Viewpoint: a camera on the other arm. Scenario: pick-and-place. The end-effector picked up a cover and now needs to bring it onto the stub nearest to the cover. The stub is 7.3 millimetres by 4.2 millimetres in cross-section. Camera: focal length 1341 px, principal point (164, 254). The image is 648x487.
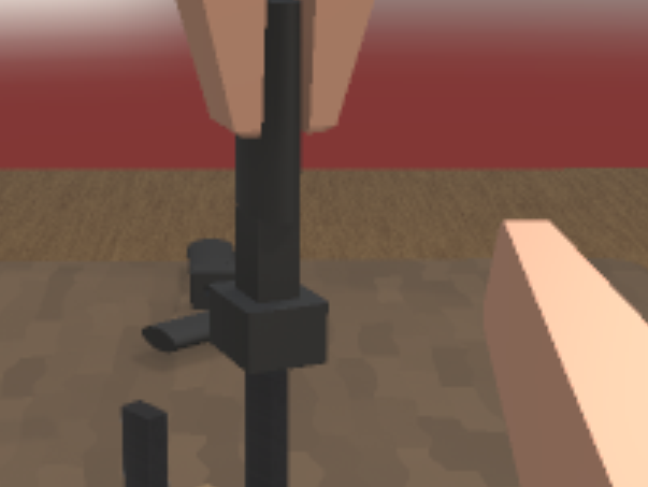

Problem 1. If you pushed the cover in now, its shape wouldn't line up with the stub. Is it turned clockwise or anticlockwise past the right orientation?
It's turned clockwise past it.

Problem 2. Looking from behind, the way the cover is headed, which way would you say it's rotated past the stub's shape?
Clockwise.

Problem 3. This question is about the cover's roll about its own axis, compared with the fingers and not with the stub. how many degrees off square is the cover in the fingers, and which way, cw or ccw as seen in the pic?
6.1° ccw
